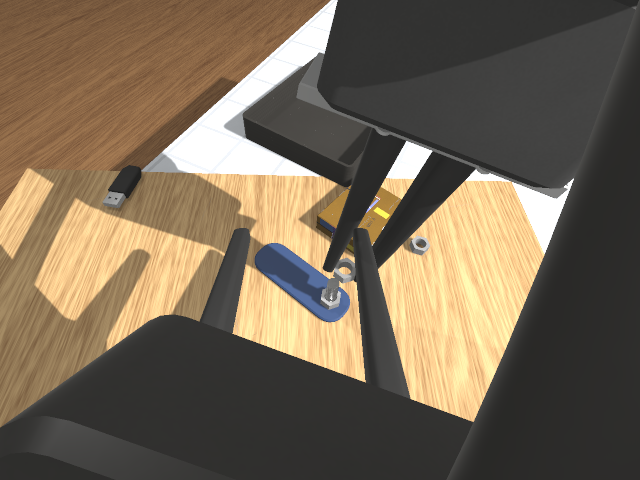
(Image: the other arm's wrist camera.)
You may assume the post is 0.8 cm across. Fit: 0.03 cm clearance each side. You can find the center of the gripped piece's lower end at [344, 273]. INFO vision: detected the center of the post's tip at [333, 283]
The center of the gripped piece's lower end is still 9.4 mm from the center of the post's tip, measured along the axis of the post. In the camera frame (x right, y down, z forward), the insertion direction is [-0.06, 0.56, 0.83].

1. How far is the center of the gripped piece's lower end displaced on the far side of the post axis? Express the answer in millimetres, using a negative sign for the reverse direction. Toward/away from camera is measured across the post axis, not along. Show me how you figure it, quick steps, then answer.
Leading end at [344, 273], post at [333, 283]
Gap along the axis ≈ 9.4 mm
Pushed straight on, it lands at [342, 280]
Its miss has a component of 4.6 px further from the camera
Scale that way ≈ 1.4 px/mm
Offset = 4.6 / 1.4 = 3.3 mm
Final answer: 3.3
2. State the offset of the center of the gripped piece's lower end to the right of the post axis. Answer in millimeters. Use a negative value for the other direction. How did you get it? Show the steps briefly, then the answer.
Leading end at [344, 273], post at [333, 283]
Gap along the axis ≈ 9.4 mm
Pushed straight on, it lands at [342, 280]
Its miss has a component of 8.1 px to the right
Scale that way ≈ 1.58 px/mm
Offset = 8.1 / 1.58 = 5.1 mm
Final answer: 5.1
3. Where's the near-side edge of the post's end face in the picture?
[332, 288]
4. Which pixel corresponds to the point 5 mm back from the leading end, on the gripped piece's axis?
[345, 269]
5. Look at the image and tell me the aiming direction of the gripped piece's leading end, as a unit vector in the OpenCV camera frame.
[-0.05, 0.55, 0.84]
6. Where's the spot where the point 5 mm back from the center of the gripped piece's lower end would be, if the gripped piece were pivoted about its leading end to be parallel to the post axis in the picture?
[345, 269]
